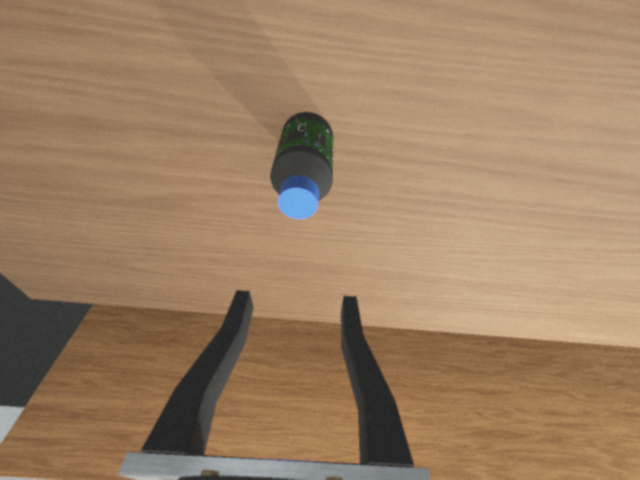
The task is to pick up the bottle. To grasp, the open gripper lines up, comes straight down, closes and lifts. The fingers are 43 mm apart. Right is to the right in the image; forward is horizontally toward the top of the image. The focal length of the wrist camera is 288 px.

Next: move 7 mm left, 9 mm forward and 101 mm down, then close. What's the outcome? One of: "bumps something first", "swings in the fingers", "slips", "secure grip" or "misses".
slips

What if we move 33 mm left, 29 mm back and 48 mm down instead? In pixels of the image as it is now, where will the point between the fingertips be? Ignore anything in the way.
(257, 260)

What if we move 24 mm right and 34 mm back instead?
(342, 335)
